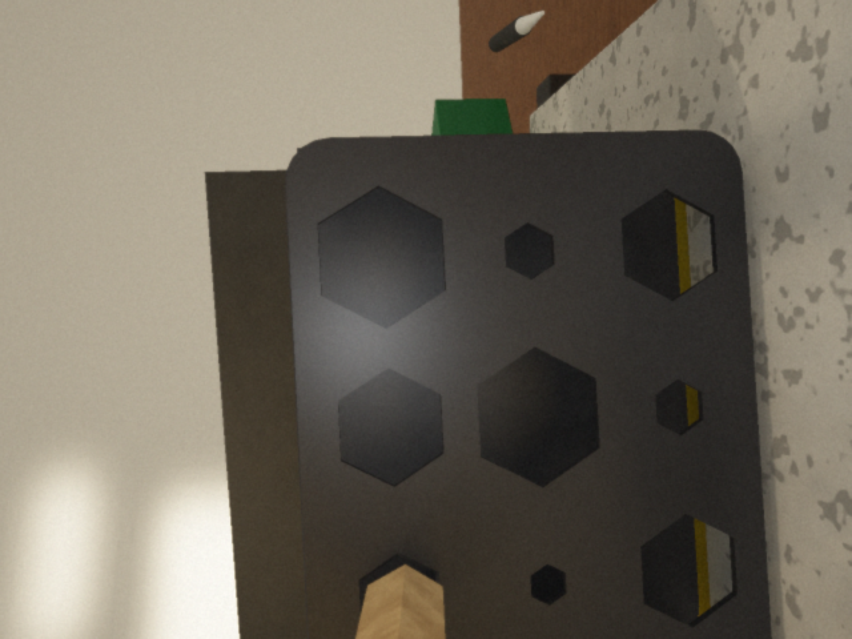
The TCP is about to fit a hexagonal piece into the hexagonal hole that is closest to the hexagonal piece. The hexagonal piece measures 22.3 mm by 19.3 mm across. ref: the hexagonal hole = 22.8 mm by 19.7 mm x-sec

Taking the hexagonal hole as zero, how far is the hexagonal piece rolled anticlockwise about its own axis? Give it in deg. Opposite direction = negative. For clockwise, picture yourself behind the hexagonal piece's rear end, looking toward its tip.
-4
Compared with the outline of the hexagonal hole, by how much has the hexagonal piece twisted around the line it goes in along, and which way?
Clockwise, 4°.
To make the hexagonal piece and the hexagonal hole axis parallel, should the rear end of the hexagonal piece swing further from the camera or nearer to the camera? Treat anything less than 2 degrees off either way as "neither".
neither
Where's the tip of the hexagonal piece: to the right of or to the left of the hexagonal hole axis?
right
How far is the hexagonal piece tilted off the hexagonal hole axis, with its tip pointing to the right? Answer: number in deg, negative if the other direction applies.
6
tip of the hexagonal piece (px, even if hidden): (405, 605)
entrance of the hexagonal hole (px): (400, 599)
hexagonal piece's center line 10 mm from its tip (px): (403, 625)
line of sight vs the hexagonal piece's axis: 26 degrees
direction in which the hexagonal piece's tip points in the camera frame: [0.01, -0.01, 1.00]
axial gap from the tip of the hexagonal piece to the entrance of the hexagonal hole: 0.47 cm
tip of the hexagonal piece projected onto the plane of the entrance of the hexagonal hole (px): (404, 597)
